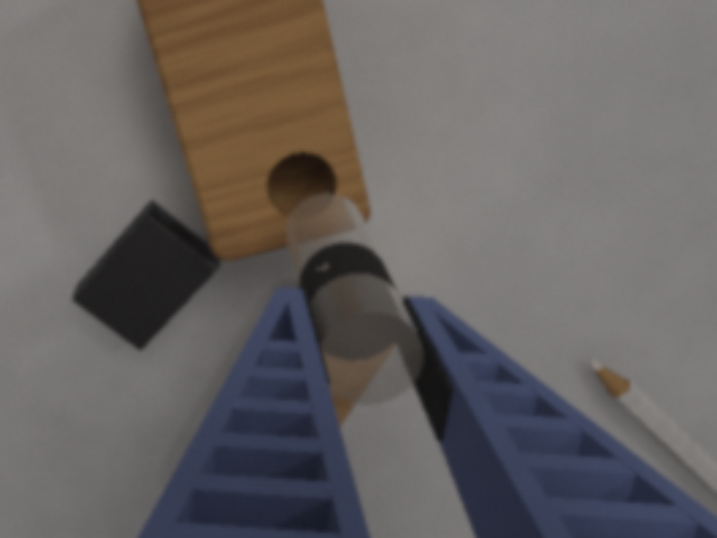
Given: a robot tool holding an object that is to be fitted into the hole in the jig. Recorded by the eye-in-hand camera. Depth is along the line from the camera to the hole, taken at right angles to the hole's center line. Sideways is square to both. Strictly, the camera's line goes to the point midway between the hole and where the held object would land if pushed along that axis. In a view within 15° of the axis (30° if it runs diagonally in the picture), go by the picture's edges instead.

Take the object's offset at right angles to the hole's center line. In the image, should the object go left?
Yes
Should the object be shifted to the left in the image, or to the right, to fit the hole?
It should be shifted to the left.
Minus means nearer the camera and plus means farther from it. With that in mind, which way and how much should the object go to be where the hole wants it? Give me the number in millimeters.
-1.6 mm
